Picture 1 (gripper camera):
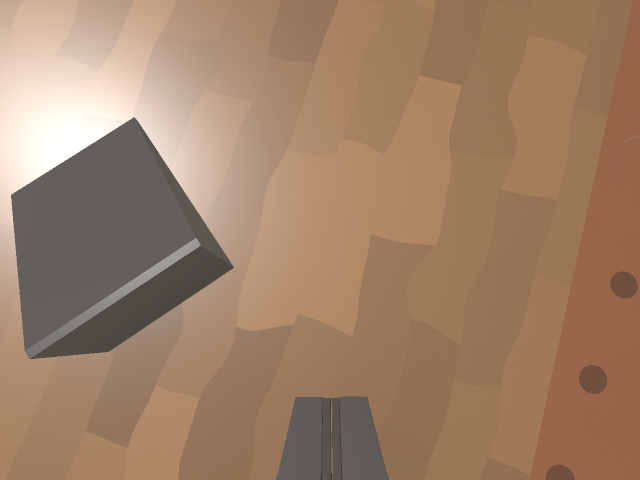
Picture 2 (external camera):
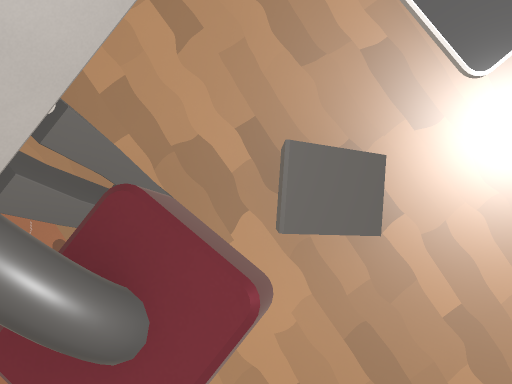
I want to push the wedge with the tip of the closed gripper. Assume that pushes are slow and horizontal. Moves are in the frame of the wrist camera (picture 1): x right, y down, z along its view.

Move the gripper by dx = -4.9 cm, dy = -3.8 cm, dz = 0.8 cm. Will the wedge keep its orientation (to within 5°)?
Yes.
